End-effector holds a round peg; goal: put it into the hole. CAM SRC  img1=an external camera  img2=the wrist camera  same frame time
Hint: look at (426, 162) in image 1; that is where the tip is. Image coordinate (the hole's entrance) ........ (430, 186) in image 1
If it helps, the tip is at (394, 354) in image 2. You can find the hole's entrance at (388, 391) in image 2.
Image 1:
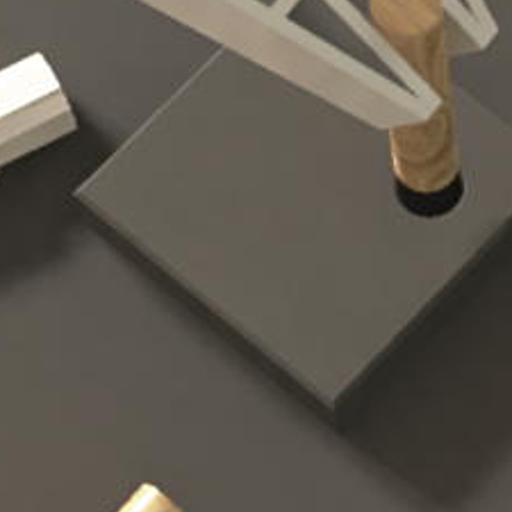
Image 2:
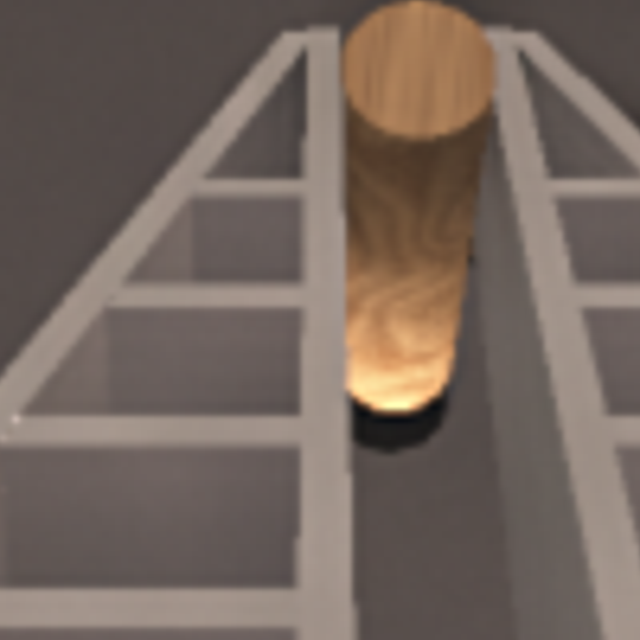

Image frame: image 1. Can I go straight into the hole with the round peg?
Yes. It's lined up and straight, so push it straight in.
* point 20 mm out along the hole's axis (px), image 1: (422, 128)
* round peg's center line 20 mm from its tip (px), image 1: (418, 102)
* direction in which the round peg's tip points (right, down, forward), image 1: [0.01, 0.32, 0.95]
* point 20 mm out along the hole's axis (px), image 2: (395, 304)
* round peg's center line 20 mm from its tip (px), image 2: (402, 257)
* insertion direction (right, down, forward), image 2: [0.00, 0.44, 0.90]
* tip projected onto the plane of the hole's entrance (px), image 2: (391, 390)
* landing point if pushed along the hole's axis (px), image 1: (429, 187)
